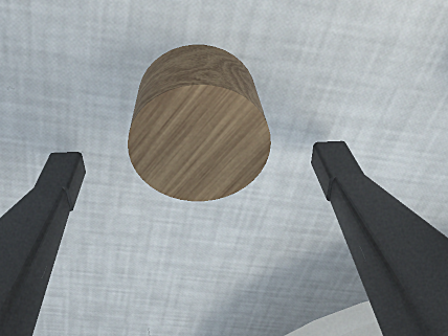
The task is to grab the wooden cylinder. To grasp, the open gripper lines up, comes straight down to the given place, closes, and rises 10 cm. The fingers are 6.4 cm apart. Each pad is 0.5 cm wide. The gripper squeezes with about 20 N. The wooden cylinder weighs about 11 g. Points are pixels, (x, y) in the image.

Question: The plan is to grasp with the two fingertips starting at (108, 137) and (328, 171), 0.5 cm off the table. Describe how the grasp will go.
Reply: A finger catches its edge, and pushes it aside.
